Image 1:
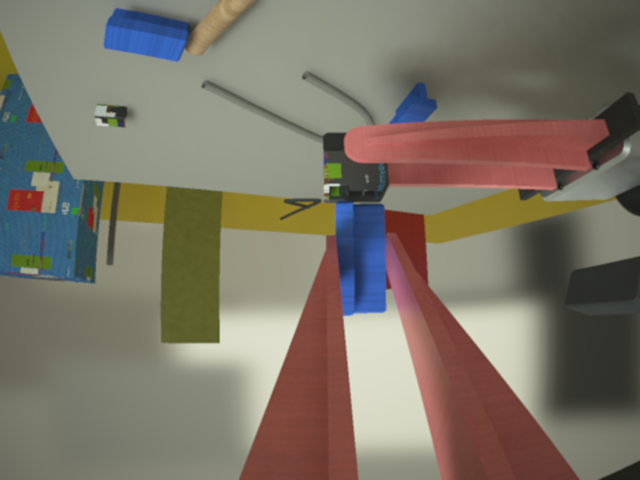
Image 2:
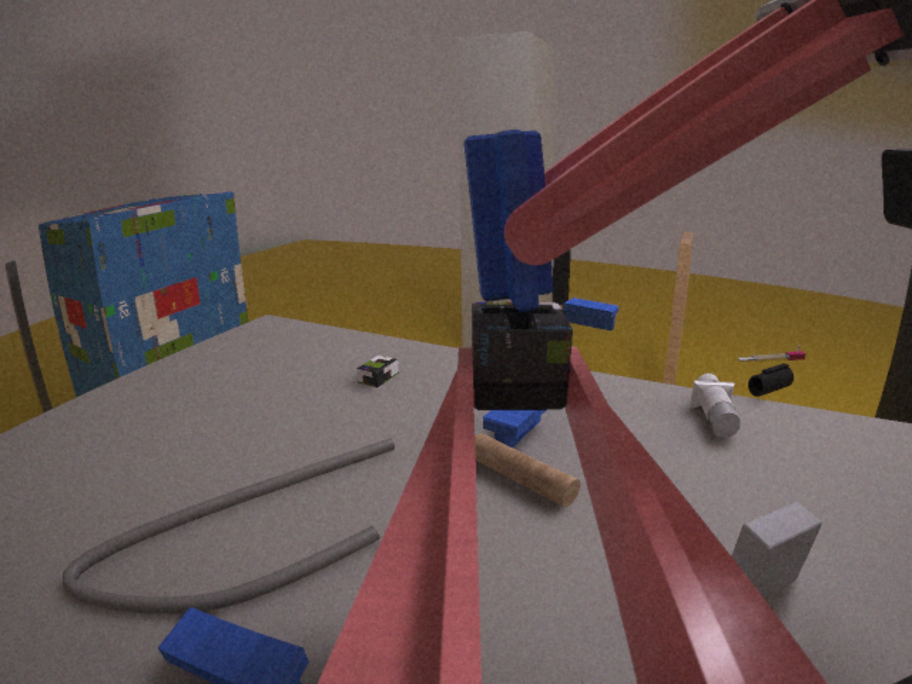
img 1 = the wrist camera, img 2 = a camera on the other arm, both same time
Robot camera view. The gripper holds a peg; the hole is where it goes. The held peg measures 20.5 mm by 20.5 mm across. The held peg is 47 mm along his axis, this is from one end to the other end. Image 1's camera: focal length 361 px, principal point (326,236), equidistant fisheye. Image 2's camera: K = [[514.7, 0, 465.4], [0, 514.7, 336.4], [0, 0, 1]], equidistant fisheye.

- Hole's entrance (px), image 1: (354,194)
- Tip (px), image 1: (360,204)
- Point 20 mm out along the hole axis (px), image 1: (356,238)
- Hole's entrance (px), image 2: (519,315)
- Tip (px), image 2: (520,301)
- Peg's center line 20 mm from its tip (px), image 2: (514,230)
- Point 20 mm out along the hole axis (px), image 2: (521,246)
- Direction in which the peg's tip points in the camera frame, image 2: [0.11, 0.93, 0.34]
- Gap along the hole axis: 4.8 mm
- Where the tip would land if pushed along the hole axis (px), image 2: (520,318)
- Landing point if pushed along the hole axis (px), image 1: (359,193)
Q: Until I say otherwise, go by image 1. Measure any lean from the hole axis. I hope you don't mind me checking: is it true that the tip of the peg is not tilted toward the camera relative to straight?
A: No
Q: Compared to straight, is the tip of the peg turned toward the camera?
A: Yes
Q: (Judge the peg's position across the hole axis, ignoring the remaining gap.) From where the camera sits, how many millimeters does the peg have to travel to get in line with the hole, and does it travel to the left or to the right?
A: 2.2 mm, to the left
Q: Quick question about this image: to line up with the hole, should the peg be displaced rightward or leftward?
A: It should be displaced leftward.
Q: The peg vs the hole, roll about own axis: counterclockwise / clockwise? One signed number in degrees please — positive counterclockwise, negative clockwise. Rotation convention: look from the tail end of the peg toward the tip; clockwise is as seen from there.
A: 5.2
